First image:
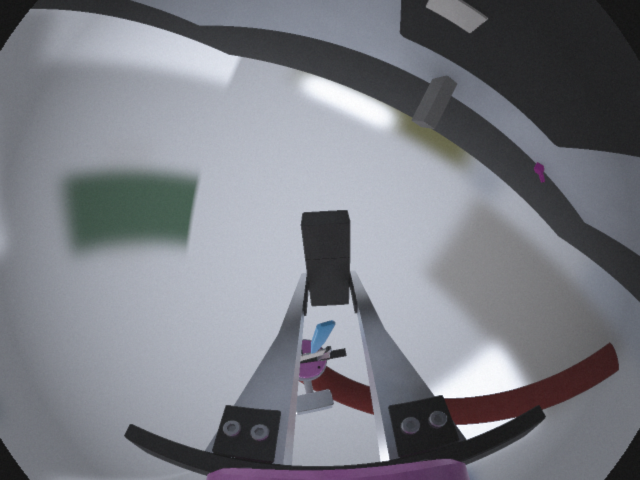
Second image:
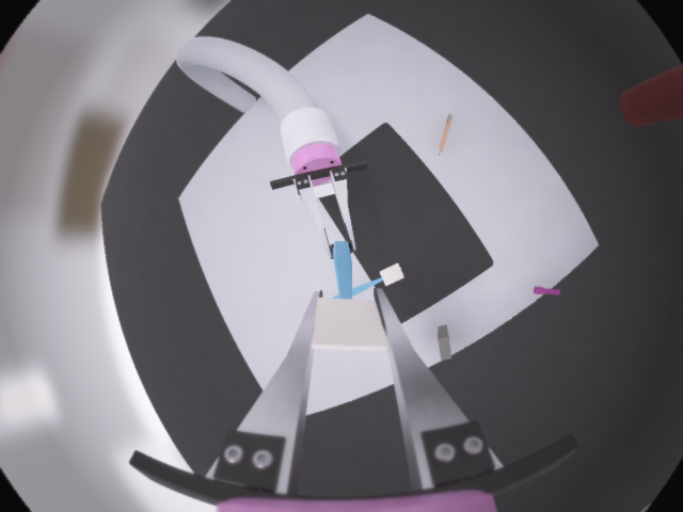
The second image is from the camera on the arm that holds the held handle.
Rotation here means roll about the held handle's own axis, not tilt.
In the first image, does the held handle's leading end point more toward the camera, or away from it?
Toward
